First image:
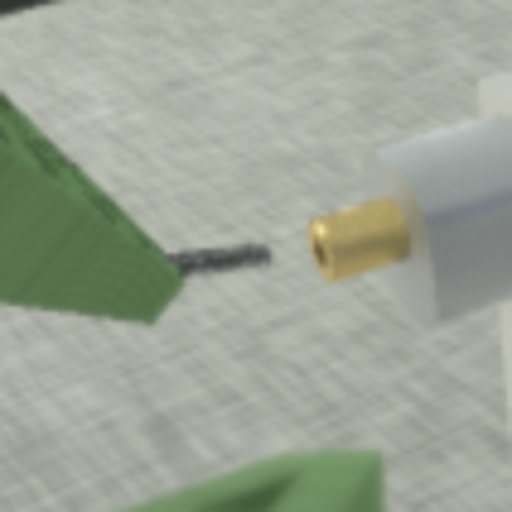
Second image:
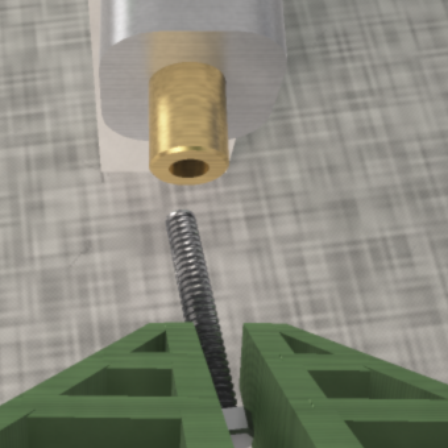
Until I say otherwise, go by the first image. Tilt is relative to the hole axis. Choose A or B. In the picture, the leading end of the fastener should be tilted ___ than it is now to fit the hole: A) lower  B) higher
B
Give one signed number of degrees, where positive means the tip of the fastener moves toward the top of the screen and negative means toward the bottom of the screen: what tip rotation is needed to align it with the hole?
9
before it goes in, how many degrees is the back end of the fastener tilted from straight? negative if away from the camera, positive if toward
+14°
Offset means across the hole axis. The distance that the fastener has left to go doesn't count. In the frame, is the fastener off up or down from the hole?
up
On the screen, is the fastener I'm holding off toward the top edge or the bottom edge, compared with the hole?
top
